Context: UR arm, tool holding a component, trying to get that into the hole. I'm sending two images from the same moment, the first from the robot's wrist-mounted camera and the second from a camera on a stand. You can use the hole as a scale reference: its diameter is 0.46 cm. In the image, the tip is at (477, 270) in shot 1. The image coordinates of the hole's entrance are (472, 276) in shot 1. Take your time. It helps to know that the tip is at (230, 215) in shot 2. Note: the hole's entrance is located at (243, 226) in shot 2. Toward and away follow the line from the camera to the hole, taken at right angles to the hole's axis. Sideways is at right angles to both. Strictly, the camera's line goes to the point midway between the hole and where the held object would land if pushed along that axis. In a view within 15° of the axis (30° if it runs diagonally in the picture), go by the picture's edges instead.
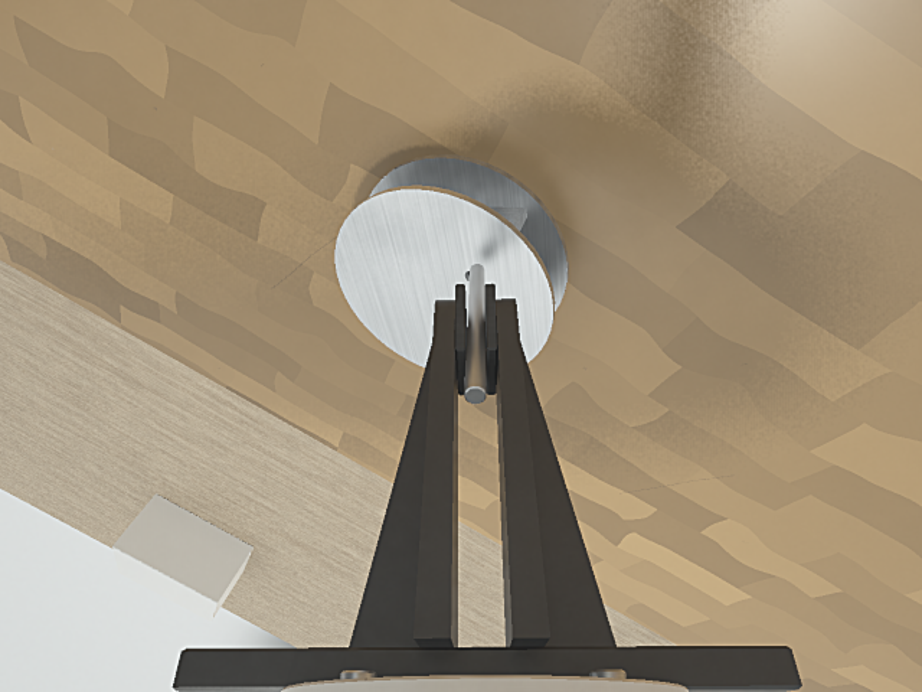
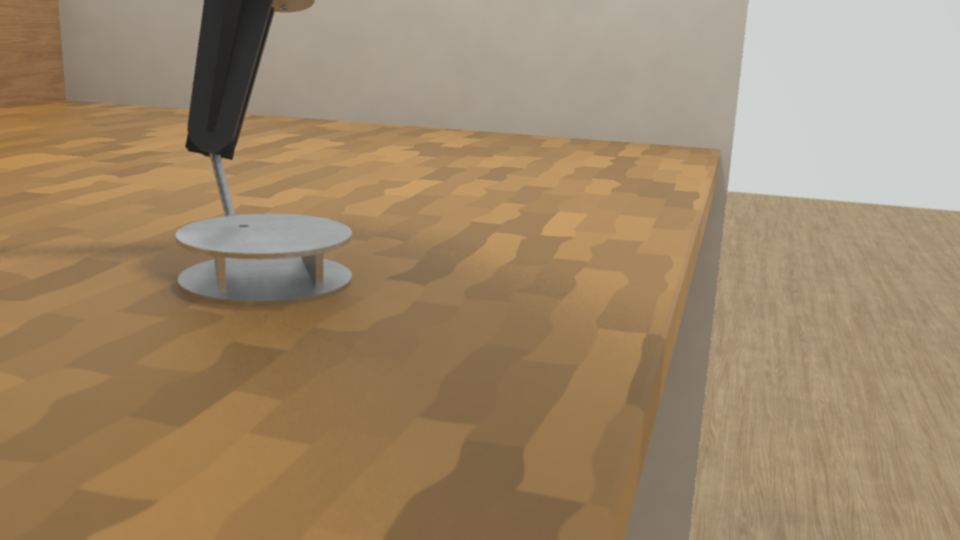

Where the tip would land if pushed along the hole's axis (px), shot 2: (230, 224)
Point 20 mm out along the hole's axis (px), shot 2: (242, 180)
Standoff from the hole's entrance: 3.8 mm
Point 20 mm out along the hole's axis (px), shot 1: (448, 320)
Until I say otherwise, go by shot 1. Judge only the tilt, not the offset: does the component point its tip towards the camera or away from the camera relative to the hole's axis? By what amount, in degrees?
19.9 degrees away
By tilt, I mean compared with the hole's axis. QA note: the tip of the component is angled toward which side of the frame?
Left
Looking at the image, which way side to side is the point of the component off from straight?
Left
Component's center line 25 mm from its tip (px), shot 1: (476, 311)
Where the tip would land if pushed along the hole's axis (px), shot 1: (481, 262)
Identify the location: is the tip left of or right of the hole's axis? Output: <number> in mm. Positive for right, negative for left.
0.4
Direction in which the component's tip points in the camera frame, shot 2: [0.24, 0.97, -0.01]
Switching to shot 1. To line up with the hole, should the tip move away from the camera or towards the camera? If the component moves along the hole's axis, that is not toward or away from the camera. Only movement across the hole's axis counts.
Away
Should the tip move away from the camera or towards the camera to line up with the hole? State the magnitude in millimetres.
6.4 mm away
